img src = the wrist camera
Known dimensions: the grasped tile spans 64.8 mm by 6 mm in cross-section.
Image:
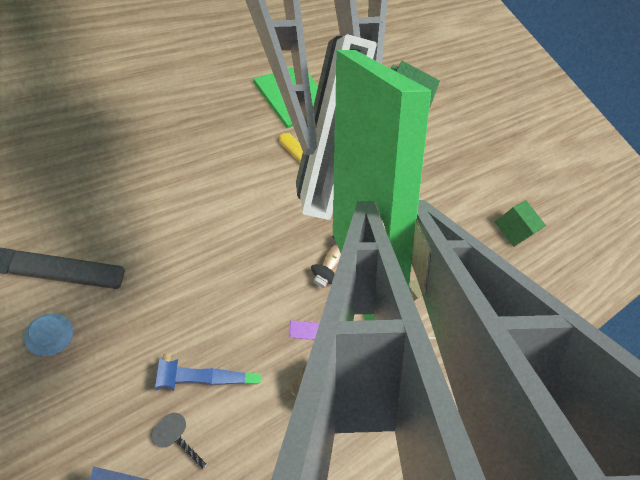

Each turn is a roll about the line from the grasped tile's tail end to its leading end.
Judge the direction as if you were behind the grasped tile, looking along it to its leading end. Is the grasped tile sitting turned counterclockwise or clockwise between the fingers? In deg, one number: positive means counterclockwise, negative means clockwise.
-0.8

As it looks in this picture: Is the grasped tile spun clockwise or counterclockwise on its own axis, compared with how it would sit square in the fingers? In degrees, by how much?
0.8° clockwise

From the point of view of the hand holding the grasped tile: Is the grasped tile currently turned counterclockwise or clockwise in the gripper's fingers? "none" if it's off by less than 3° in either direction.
none

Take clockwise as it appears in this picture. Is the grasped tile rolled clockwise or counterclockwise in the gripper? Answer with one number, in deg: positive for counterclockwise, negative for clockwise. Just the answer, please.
-0.8
